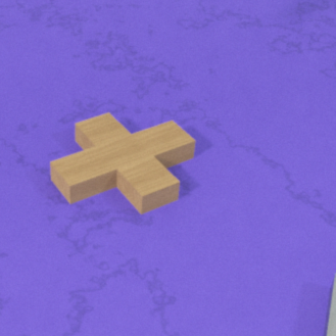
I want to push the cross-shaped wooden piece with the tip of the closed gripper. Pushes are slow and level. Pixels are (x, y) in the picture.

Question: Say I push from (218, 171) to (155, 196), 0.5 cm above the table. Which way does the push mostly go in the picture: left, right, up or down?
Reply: left

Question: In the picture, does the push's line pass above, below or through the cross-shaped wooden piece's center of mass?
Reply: Below it

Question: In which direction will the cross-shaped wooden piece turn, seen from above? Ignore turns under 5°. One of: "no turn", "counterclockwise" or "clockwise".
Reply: clockwise
